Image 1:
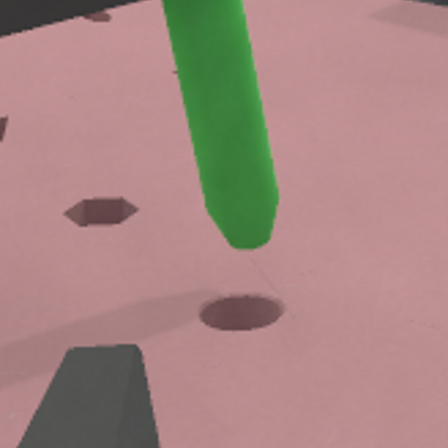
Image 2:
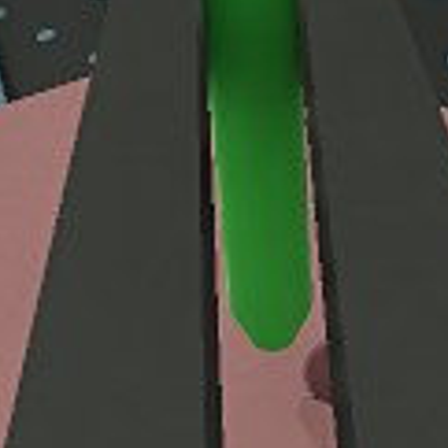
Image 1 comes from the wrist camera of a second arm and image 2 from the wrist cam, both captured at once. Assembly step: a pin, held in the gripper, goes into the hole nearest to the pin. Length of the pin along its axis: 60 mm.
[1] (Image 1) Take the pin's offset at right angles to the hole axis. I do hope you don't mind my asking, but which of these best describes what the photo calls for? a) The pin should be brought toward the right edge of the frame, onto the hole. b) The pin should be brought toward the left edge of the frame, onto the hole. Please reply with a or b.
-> b
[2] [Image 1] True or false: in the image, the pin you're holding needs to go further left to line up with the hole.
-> True
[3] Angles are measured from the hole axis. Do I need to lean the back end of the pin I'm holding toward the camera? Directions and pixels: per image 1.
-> No.
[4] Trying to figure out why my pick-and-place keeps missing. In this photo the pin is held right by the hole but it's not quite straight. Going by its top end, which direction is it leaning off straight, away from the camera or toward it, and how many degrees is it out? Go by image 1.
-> Toward the camera, 9.1°
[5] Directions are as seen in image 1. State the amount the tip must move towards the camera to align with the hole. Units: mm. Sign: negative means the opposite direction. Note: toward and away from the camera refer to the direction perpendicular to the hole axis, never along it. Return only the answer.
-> +6
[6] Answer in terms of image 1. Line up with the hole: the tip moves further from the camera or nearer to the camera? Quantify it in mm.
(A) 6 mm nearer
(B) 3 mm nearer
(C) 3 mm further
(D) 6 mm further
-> A
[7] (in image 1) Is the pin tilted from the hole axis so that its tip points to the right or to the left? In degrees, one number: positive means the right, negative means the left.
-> +6.7
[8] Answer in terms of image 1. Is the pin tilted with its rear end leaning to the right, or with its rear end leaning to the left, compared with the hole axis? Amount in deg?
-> 6.7° left
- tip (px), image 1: (249, 237)
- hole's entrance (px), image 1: (240, 311)
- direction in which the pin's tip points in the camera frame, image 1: [0.13, 0.82, 0.56]
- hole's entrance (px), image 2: (349, 368)
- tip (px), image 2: (272, 331)
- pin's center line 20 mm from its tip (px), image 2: (262, 191)
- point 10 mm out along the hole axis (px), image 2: (329, 296)
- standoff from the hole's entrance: 6 mm
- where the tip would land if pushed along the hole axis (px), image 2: (284, 372)
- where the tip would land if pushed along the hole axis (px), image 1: (252, 284)
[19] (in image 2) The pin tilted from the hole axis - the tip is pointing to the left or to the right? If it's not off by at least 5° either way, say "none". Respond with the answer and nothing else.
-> left
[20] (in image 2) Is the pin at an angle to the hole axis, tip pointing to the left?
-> yes
